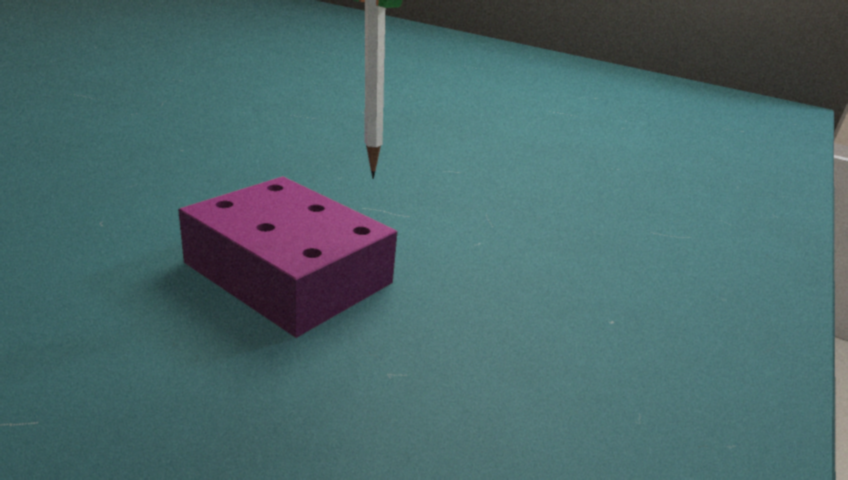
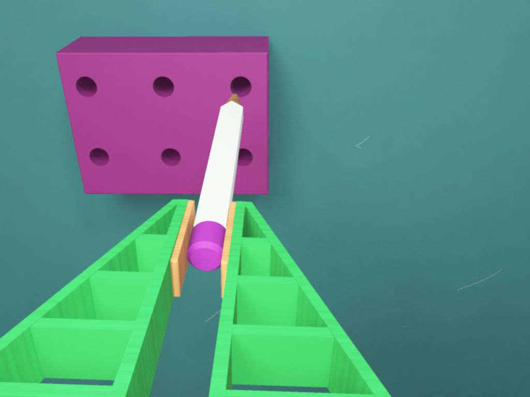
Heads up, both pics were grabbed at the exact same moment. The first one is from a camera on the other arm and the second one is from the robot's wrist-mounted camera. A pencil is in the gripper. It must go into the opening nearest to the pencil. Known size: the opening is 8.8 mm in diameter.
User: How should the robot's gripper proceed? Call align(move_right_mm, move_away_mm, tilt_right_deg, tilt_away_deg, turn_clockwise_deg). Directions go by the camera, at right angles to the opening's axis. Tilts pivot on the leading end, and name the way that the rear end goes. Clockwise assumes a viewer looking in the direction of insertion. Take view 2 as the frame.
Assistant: align(1.5, 5.7, -1, -4, 0)
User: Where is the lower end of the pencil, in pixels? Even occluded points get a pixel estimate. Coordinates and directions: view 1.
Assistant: [373, 178]
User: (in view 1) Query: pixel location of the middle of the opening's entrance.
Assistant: [361, 230]
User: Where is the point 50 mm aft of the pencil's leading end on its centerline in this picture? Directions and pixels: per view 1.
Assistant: [374, 73]
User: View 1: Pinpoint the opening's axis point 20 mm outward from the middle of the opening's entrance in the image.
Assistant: [363, 193]
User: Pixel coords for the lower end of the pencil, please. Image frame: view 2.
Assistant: [235, 92]
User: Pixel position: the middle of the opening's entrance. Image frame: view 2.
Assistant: [240, 86]
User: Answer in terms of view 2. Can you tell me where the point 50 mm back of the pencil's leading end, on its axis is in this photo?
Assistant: [223, 160]
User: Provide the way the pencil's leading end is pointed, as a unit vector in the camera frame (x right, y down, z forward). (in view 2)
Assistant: [0.02, -0.55, 0.83]
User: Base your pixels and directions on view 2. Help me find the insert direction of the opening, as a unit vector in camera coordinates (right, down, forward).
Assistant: [0.02, -0.49, 0.87]
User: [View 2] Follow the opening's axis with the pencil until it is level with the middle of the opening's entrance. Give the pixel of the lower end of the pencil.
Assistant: [240, 72]
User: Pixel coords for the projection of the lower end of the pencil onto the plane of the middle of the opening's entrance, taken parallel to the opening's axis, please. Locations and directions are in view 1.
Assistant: [369, 226]
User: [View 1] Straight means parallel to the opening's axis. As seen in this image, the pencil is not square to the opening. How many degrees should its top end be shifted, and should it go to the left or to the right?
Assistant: 2.9 degrees, to the right
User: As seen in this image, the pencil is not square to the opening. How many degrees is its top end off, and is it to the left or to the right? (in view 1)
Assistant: 2.9 degrees, to the left
